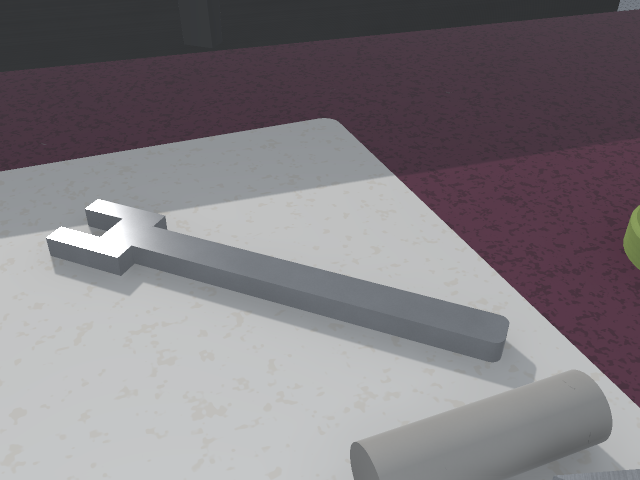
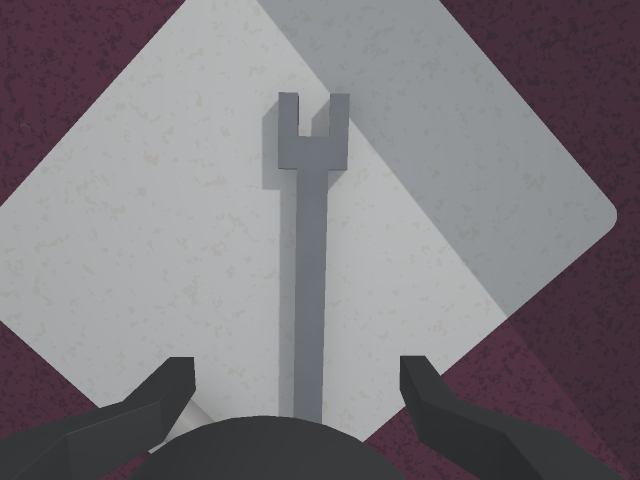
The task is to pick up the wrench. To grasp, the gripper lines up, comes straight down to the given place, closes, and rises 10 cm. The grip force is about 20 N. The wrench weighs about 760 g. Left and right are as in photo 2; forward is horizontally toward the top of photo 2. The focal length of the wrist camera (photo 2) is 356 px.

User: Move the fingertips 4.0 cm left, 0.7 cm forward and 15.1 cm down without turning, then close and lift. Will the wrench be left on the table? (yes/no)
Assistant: yes
